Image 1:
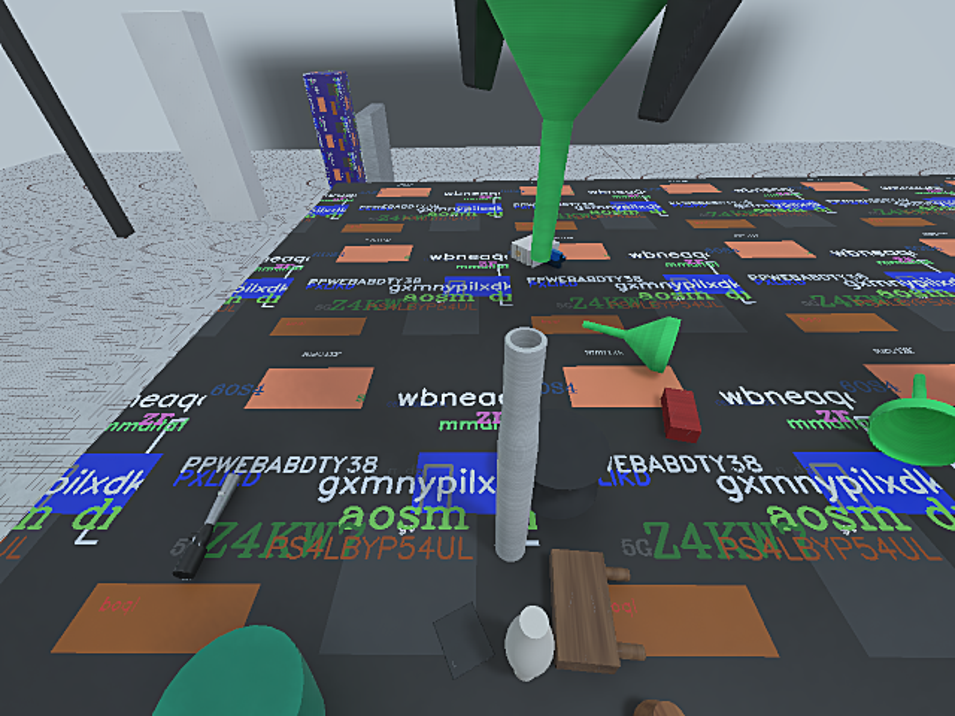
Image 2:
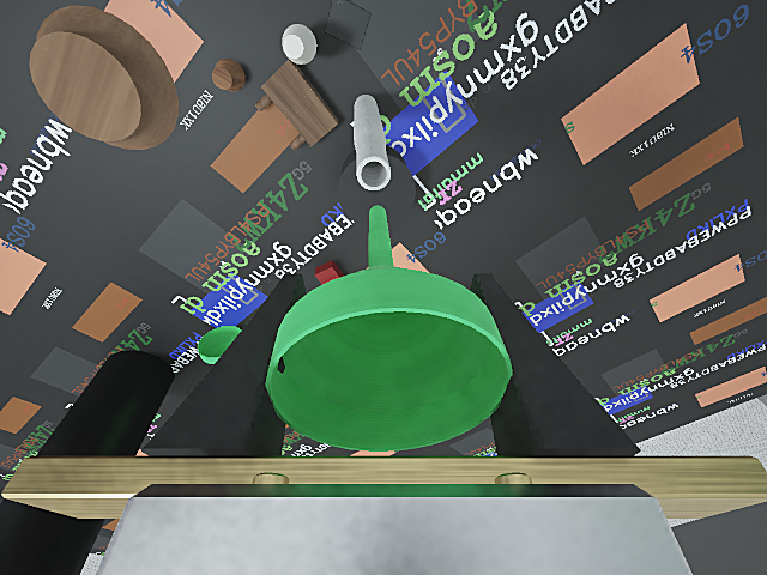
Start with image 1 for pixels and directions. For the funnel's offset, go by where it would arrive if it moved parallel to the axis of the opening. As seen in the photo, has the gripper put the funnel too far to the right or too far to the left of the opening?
It has put it too far to the right.
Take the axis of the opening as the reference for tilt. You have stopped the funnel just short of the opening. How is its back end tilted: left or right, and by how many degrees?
Right, 2°
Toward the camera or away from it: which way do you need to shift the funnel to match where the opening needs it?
Toward
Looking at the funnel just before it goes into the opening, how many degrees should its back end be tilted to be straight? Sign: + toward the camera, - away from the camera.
+2°
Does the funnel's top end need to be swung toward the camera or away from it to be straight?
The top end needs to be swung toward the camera.
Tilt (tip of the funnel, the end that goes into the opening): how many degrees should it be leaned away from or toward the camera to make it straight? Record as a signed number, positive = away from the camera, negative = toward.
2°
